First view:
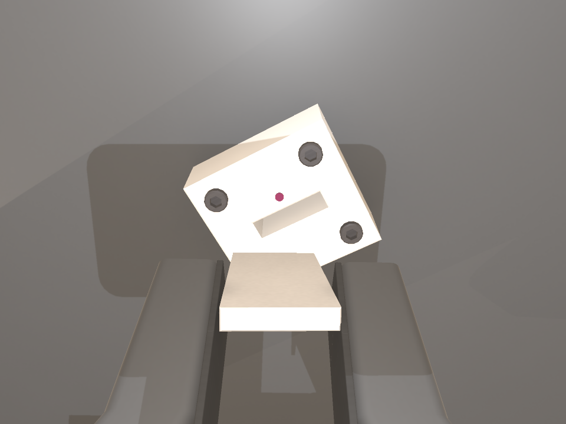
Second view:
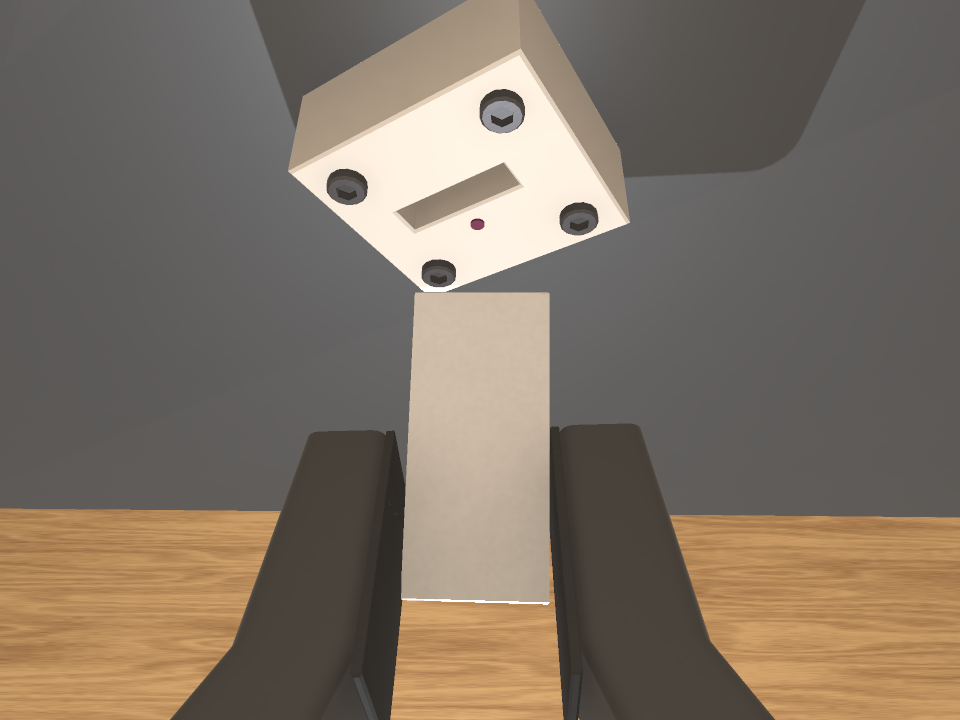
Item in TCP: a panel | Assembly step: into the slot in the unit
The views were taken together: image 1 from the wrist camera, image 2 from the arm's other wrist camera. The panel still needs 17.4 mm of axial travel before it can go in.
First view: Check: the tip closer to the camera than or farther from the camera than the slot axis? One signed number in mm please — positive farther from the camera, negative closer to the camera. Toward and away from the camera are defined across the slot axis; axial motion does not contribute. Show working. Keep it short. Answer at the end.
The first view: tip at (273, 260), slot at (290, 215)
The second view: tip at (482, 295), slot at (456, 200)
Let g be the gap along the axis, d the offset away from the first view's camera, and s the offset to the right in the first view
s ≈ -3.7 mm
In the first view it looks 8.7 mm out along the axis: 0.42 g + 0.9 d + 0.03 s = 8.7
In the second view it looks 11.2 mm out along the axis: 0.72 g - 0.69 d + 0.09 s = 11.2
Solving: g = 17.6 mm, d = 1.6 mm
=> 1.6
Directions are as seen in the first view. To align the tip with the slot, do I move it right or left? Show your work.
Tip at (273, 260), slot at (290, 215)
Gap along the axis ≈ 17.4 mm
Pushed straight in, it lands at (274, 222)
Its miss has a component of 16.0 px left
Scale that way ≈ 4.36 px/mm
Offset = 16.0 / 4.36 = 3.7 mm
=> right
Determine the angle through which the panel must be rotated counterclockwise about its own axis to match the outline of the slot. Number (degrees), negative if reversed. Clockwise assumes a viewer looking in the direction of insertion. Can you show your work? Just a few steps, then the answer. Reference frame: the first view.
Across its tip, its midline runs from (233, 260) to (313, 260)
Matched to the slot, that would run from (238, 279) to (309, 241)
So it's rolled about 28° clockwise
=> 28
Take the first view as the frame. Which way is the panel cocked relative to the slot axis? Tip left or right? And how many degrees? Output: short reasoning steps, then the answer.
Tip at (273, 260)
30 mm back along its center line: (279, 307)
If it were straight, that would be at (270, 364)
The difference has a component of 9.0 px right
At about 6.99 px/mm, that's 9.0 / 6.99 = 1.3 mm
Its rear end leans asin(1.3 / 30) = 2° that way, so its tip points left
=> left, 2°
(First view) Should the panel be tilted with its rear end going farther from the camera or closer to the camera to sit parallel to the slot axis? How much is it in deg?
farther, 17°
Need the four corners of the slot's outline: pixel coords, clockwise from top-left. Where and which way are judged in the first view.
(252, 223), (320, 191), (328, 208), (261, 239)
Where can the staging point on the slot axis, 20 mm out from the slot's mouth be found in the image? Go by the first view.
(292, 259)
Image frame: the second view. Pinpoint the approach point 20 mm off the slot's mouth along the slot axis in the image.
(453, 322)
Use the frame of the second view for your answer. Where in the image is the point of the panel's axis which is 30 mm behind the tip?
(476, 553)
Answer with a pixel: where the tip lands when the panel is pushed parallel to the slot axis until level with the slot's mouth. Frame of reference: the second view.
(482, 190)
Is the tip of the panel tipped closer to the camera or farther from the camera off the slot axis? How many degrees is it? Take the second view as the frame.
closer, 17°
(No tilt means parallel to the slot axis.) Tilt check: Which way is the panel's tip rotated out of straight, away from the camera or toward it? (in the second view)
The tip is rotated 17° toward the camera.
